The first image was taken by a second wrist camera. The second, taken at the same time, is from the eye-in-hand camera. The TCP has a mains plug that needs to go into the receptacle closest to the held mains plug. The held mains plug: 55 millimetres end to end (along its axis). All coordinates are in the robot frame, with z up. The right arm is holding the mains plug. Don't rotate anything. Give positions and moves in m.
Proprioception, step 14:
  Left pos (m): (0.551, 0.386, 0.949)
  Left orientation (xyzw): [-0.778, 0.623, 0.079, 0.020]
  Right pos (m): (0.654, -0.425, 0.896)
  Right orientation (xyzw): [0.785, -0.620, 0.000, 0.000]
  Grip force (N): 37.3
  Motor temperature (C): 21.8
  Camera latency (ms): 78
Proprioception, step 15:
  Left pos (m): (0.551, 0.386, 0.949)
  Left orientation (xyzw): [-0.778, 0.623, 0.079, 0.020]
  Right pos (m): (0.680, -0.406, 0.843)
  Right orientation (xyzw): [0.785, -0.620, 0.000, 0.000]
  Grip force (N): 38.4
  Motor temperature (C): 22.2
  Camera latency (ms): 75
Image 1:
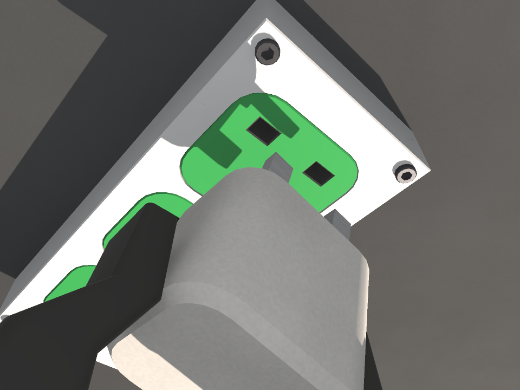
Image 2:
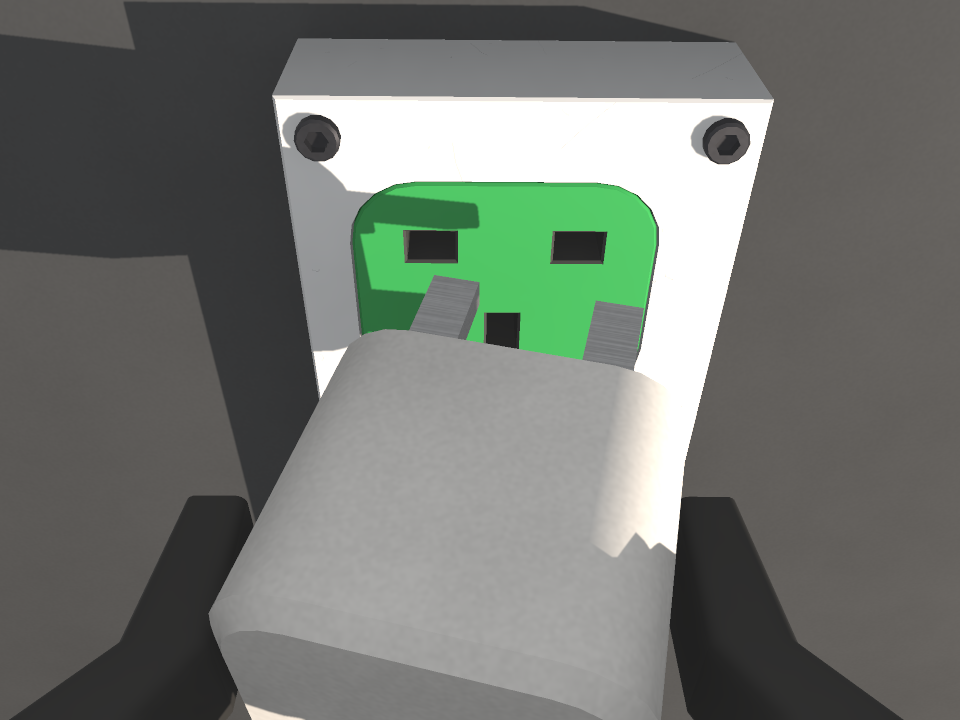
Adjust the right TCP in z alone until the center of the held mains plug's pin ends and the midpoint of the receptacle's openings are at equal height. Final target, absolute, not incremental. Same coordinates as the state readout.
(0.680, -0.406, 0.829)

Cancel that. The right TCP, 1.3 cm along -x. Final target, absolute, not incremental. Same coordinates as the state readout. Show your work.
Now at (0.680, -0.406, 0.843)
Move by (-0.013, 0.000, 0.000)
x: 0.680 - 0.013 = 0.667
y: -0.406 + 0.000 = -0.406
z: 0.843 + 0.000 = 0.843
So: (0.667, -0.406, 0.843)

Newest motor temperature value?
22.2 C
